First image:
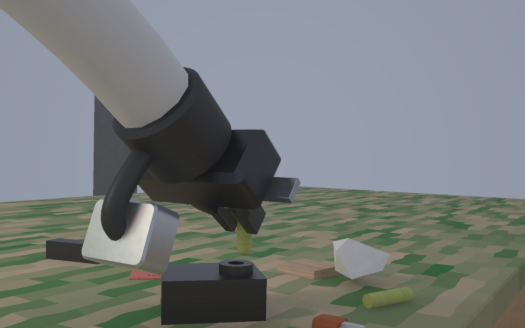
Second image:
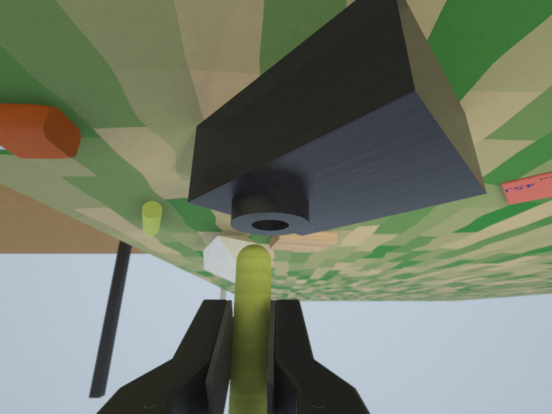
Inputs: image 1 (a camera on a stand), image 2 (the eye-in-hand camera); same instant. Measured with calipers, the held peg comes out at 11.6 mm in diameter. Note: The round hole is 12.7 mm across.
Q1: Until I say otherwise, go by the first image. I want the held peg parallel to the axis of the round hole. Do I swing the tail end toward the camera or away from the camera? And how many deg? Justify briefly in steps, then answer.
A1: If it were straight, the held peg would be seen about 79° from end-on
It's seen about 79° from end-on
Its tail end leans 79 - 79 = 0°
=> 0°
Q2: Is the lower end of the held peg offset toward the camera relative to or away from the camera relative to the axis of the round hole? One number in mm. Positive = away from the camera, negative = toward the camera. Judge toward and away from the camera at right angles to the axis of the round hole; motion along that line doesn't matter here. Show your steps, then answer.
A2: The first image: tip at (243, 255), round hole at (236, 262)
The second image: tip at (254, 244), round hole at (270, 225)
Let g be the gap along the axis, d the offset away from the first image's camera, and s the offset to the right in the first image
s ≈ 5.8 mm
In the first image it looks 5.7 mm out along the axis: 0.98 g + 0.2 d = 5.7
In the second image it looks -5.3 mm across the axis (right is positive): 0.6 d - 0.8 s = -5.3
Solving: g = 6.0 mm, d = -1.1 mm
=> -1.1
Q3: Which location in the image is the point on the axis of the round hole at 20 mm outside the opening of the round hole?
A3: (236, 236)
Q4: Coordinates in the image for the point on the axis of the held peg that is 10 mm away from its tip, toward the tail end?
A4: (244, 242)
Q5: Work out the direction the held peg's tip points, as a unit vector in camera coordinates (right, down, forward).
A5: [-0.02, 1.00, 0.02]
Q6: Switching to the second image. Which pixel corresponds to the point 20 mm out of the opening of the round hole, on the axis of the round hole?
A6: (269, 286)
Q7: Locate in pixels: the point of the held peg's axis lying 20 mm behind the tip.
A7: (252, 307)
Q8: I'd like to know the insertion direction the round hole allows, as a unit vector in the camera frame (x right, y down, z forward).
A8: [0.00, -0.94, 0.35]
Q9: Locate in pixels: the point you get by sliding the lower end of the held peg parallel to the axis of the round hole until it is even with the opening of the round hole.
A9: (254, 227)
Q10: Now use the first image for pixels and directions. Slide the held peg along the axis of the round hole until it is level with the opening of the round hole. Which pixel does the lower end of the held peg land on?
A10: (243, 263)
